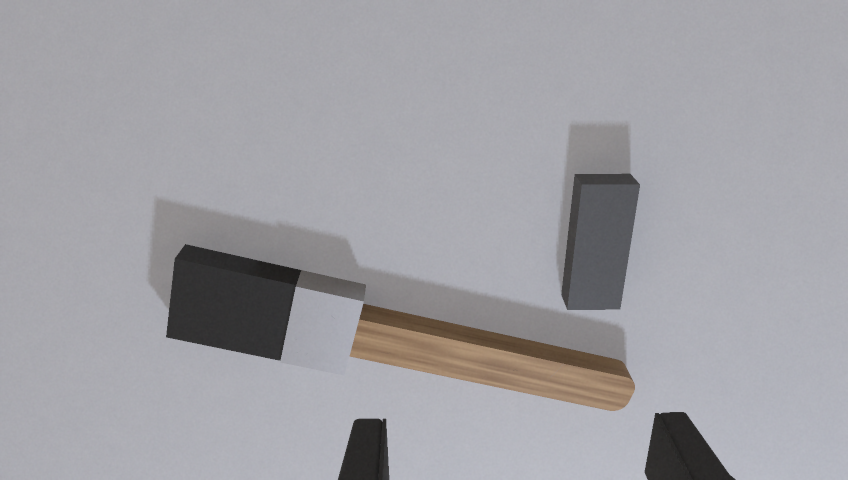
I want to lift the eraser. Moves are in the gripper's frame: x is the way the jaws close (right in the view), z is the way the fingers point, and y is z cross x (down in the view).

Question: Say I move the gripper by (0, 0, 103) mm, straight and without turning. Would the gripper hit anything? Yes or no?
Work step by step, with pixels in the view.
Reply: Path of the gripper's tip: (518, 445) to (479, 253)
Height above the table: 104 mm to 1 mm
After 94 mm, a finger hits the eraser at (569, 283).
Answer: Yes
